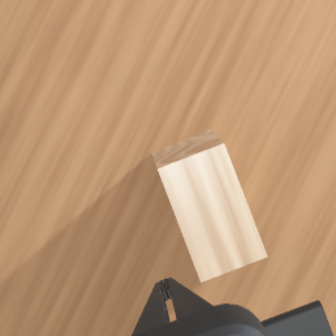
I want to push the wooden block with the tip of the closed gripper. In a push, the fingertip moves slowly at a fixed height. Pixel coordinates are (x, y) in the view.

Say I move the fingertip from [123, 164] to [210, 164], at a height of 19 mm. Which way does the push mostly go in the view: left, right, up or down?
right

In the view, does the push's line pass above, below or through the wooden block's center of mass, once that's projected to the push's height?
Above it

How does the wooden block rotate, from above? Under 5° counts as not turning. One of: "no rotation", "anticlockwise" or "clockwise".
clockwise
